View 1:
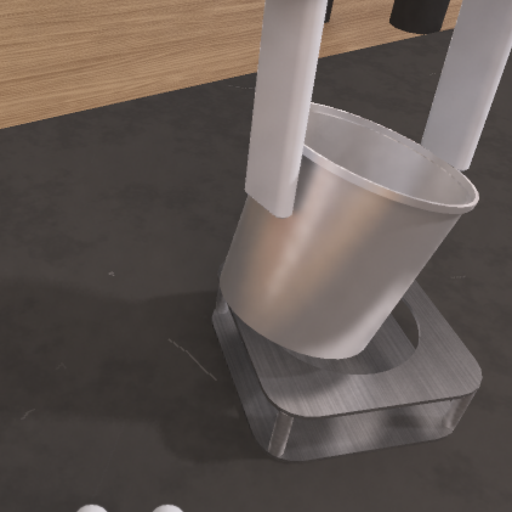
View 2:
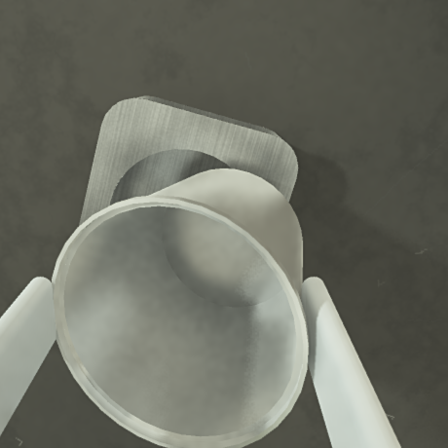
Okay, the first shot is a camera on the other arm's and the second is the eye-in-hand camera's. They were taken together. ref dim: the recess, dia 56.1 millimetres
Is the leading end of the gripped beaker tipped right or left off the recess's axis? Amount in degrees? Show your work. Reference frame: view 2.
Leading end at (228, 240)
50 mm back along its center line: (176, 317)
If it were straight, that would be at (233, 324)
The difference has a component of 57.3 px left
At about 4.22 px/mm, that's 57.3 / 4.22 = 13.6 mm
Its rear end leans asin(13.6 / 50) = 16° that way, so its leading end points right
Answer: Right, 16°
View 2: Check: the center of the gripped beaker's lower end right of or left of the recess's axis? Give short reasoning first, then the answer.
Leading end at (228, 240), recess at (181, 222)
Gap along the axis ≈ 7.3 mm
Pushed straight in, it lands at (227, 232)
Its miss has a component of 46.6 px right
Scale that way ≈ 2.65 px/mm
Offset = 46.6 / 2.65 = 17.6 mm
Answer: Right
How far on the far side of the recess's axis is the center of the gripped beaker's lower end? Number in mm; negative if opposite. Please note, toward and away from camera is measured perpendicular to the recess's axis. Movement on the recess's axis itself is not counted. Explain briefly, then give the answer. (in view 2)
View 2: leading end at (228, 240), recess at (181, 222)
View 1: leading end at (294, 304), recess at (338, 313)
Let g be the gap along the axis, d the offset away from view 2's camera, and s the offset to the right in view 2
s ≈ 17.6 mm
In view 2 it looks 2.2 mm out along the axis: 0.36 g + 0.92 d - 0.15 s = 2.2
In view 1 it looks -1.1 mm out along the axis: 0.77 g + 0.46 d - 0.45 s = -1.1
Solving: g = 7.5 mm, d = 2.3 mm
Answer: 2.3
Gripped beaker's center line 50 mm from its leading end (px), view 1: (365, 167)
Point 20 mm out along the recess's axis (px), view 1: (352, 268)
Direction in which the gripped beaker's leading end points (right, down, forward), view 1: [-0.32, 0.77, 0.55]
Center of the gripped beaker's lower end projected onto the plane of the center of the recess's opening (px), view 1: (290, 320)
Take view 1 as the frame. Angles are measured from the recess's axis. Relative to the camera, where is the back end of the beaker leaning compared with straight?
Away from the camera
